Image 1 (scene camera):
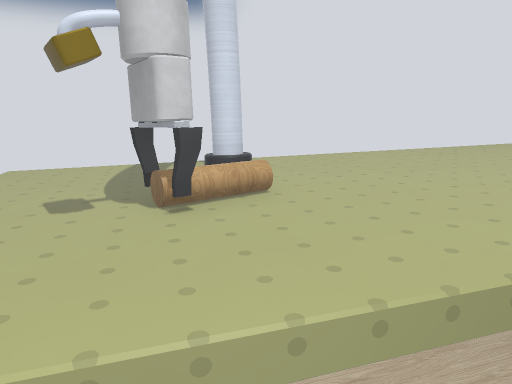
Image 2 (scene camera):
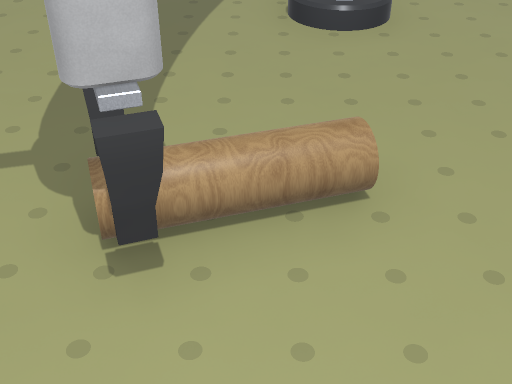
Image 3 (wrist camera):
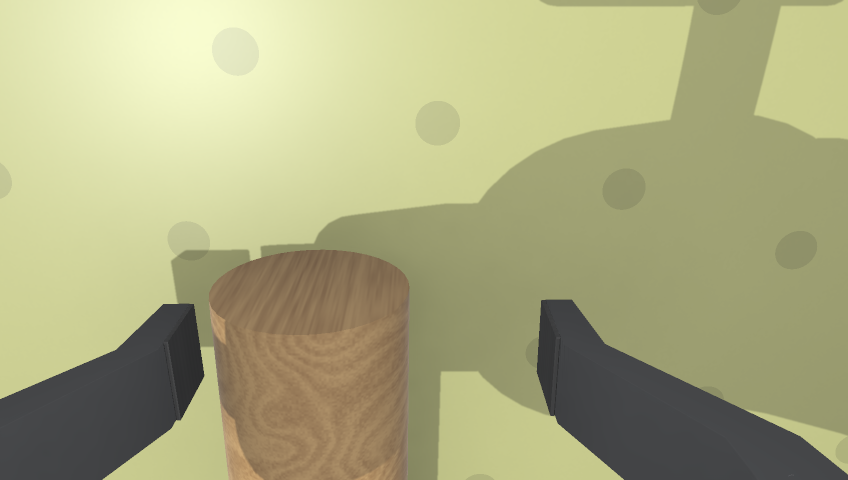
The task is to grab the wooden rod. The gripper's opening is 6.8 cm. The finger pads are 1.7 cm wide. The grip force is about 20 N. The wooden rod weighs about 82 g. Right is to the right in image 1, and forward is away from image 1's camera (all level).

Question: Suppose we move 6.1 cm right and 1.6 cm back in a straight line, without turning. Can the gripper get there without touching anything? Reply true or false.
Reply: false
